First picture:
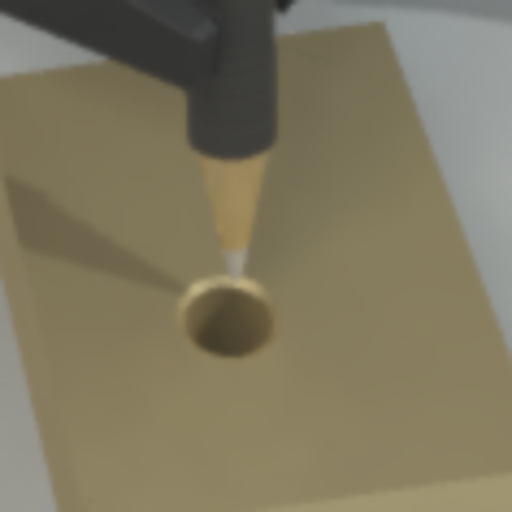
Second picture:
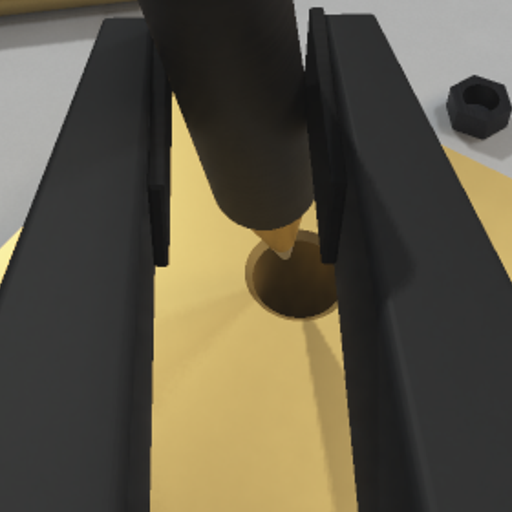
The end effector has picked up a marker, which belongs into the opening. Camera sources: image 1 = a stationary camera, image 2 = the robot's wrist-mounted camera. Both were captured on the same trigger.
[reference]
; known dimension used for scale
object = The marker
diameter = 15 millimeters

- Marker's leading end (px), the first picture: (235, 279)
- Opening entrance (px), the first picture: (228, 317)
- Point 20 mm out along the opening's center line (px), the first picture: (236, 249)
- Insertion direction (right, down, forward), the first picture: [0.09, 0.62, 0.78]
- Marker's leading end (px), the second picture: (285, 255)
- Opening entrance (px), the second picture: (298, 273)
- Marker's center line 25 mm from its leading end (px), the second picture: (269, 196)
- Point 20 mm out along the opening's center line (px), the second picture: (304, 203)
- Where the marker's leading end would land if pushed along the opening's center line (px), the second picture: (283, 280)
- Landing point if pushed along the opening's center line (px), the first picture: (232, 304)

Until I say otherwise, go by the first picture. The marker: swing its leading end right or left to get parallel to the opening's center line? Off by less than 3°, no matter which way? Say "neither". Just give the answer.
Left

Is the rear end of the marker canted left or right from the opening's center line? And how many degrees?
6° left

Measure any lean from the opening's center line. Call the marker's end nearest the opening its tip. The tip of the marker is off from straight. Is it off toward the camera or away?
toward

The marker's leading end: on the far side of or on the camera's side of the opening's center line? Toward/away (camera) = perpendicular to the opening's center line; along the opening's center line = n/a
Far side

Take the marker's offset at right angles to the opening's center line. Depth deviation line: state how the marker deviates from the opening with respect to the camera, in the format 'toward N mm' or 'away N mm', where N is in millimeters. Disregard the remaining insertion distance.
away 2.8 mm

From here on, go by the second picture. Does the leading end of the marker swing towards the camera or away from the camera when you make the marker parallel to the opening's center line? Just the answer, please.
Towards

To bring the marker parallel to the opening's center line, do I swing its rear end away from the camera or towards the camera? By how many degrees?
15° away
